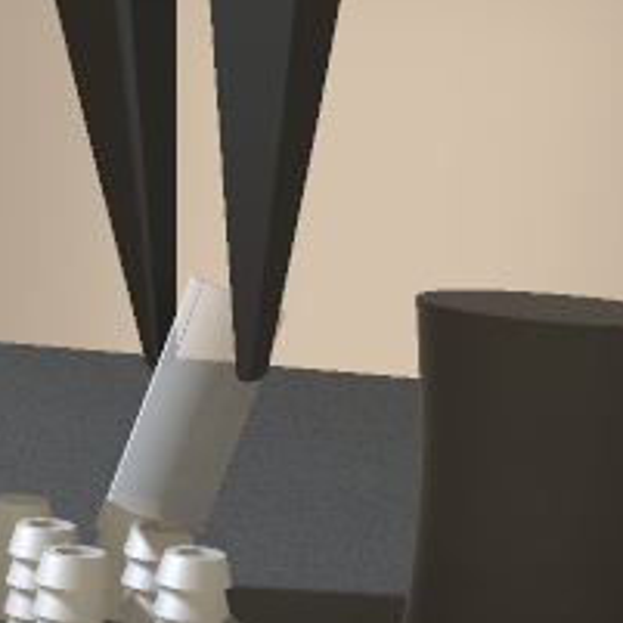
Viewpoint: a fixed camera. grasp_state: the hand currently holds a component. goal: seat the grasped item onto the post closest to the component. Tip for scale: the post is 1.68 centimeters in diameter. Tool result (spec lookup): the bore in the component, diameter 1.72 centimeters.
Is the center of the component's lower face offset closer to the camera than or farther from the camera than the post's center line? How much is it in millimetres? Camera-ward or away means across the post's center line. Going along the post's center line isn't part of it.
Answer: Hard to tell from this view: probably between 10.0 mm closer and 5.0 mm farther. I'd look again from closer, or from another side.

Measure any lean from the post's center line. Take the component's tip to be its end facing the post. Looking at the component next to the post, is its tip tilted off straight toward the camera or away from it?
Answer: Its tip is tilted off toward the camera.

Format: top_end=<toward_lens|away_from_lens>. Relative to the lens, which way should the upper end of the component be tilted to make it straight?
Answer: top_end=toward_lens

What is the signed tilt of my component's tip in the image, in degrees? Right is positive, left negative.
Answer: -17°

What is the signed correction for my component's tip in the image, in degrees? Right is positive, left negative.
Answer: 17°

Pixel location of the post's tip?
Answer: x=162, y=526

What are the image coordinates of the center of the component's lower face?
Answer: x=153, y=516

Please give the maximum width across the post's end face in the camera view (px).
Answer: 57 px

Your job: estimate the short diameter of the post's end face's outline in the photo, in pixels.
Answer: 12 px

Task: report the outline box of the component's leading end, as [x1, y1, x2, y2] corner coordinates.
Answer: [107, 498, 199, 535]

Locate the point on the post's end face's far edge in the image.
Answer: x=162, y=520

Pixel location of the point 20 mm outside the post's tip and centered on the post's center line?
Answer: x=168, y=439

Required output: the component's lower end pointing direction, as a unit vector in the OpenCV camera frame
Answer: [-0.35, 0.93, 0.13]

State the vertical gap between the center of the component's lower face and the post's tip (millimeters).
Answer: 3.4 mm

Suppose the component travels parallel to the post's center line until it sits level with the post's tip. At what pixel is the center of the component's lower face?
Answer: x=152, y=531

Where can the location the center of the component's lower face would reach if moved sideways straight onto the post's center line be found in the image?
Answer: x=163, y=511

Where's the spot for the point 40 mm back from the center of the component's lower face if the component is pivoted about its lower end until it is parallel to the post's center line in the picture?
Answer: x=166, y=338
